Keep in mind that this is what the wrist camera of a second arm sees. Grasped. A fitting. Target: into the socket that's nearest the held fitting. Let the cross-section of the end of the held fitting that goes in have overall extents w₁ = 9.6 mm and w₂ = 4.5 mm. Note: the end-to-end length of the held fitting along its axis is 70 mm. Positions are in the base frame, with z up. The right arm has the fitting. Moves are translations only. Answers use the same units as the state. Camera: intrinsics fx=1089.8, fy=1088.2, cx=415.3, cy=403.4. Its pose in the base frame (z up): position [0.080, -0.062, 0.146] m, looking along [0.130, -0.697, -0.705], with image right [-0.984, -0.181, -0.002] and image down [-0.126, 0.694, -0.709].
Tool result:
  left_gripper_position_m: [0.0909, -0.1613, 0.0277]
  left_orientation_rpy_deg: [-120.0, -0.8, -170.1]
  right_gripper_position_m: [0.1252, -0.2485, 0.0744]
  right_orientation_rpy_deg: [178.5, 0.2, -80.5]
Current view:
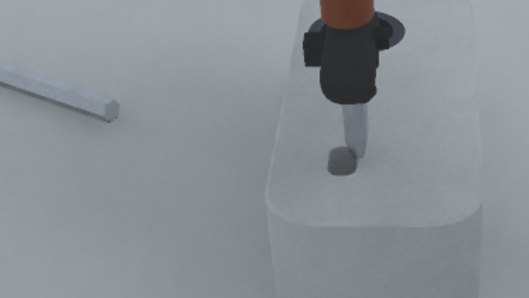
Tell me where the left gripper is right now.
[0.0909, -0.1613, 0.0277]
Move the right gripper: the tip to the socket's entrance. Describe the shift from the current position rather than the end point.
[0.0030, 0.0013, -0.0015]
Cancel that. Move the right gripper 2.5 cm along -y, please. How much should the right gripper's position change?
[0.0000, -0.0250, 0.0000]
